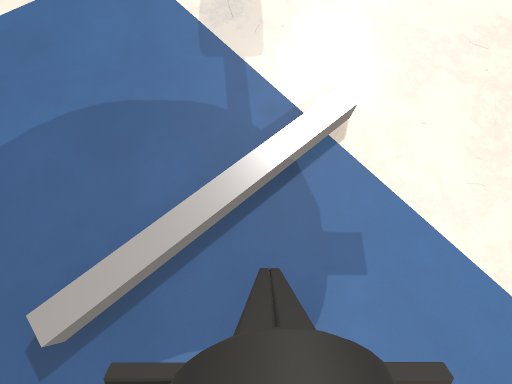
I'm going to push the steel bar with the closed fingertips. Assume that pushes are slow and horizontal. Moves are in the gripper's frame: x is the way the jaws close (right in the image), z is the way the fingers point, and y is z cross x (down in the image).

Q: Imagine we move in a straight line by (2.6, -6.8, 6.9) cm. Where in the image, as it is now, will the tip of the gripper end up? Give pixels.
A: (306, 122)

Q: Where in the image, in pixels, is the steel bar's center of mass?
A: (221, 196)

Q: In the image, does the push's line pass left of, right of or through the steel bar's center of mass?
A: Right of it

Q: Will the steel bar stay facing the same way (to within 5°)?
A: No.

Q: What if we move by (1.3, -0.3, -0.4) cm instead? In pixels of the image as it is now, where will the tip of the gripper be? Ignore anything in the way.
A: (295, 274)
